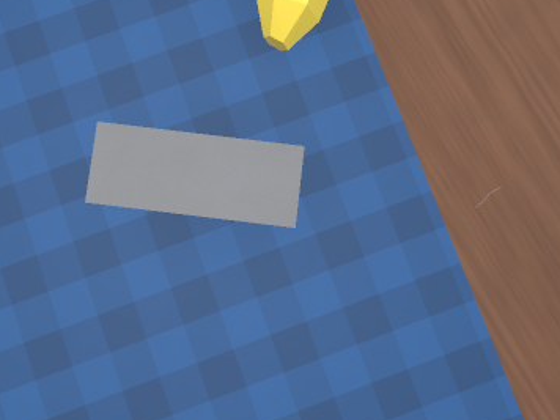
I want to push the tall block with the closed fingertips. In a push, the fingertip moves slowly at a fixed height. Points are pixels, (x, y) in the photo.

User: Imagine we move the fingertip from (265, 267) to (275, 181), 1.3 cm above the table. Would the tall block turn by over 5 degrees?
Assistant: Yes.
